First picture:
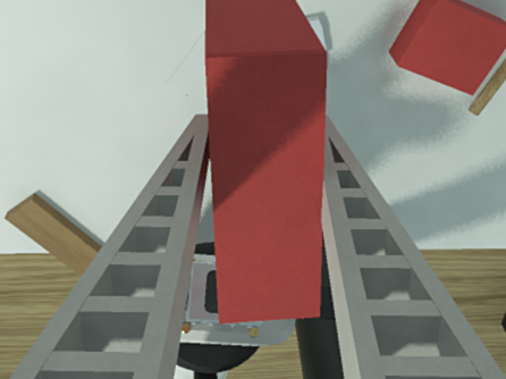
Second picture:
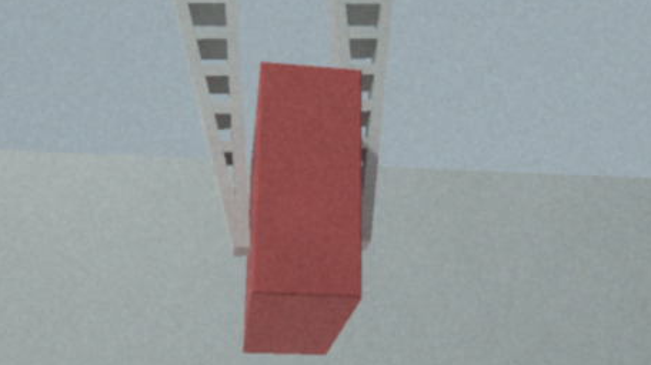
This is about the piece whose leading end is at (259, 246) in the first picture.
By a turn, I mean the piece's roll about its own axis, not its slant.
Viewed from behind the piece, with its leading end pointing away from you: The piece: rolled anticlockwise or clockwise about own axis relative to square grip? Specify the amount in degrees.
anticlockwise, 5°
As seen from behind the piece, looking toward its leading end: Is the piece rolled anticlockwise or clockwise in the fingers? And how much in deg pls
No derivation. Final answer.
anticlockwise, 5°
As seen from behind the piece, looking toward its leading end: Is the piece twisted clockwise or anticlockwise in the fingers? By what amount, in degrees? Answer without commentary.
anticlockwise, 5°
